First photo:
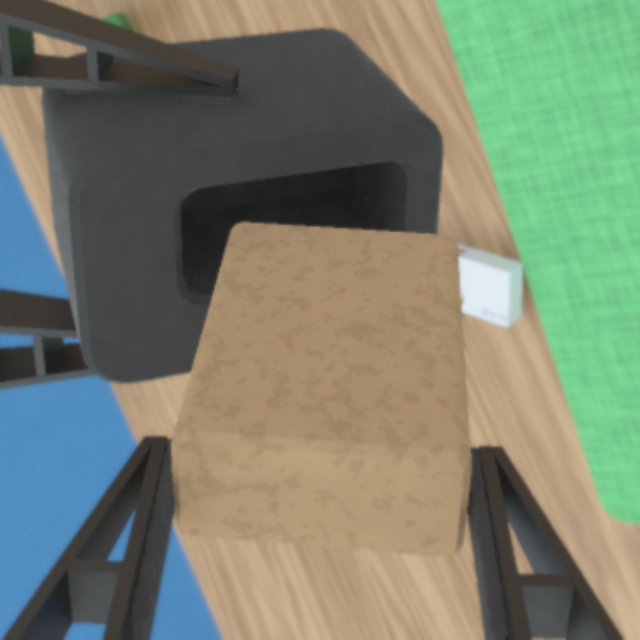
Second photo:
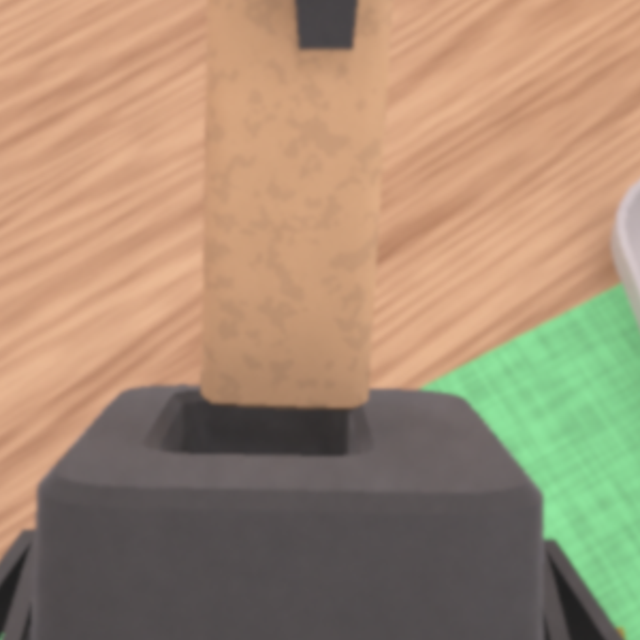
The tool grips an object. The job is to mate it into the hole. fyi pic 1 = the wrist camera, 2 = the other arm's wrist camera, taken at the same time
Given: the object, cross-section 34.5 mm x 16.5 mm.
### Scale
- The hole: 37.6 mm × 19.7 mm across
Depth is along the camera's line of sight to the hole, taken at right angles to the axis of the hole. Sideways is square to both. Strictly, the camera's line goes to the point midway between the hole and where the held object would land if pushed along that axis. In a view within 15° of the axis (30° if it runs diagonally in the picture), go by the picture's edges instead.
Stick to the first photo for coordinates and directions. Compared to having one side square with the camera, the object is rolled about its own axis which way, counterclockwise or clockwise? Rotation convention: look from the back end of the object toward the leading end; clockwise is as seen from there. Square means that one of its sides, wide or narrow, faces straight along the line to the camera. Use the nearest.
counterclockwise
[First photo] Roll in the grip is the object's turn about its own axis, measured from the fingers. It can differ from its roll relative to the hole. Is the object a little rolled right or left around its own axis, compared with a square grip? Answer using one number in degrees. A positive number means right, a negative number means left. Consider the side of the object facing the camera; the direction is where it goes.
0.3
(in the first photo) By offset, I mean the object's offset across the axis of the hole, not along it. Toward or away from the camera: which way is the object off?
Away from the camera
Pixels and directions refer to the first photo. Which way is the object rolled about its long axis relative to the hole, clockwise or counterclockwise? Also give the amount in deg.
0.0°
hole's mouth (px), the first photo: (299, 231)
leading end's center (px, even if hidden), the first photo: (342, 271)
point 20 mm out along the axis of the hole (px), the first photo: (341, 301)
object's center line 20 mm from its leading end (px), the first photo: (333, 353)
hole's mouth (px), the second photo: (262, 418)
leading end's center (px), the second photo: (287, 326)
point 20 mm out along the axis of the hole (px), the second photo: (267, 228)
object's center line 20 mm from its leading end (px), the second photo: (294, 156)
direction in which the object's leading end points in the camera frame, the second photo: [-0.04, 0.95, 0.32]
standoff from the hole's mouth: 9.2 mm
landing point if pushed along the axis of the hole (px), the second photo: (285, 412)
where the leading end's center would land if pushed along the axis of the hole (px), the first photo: (323, 240)
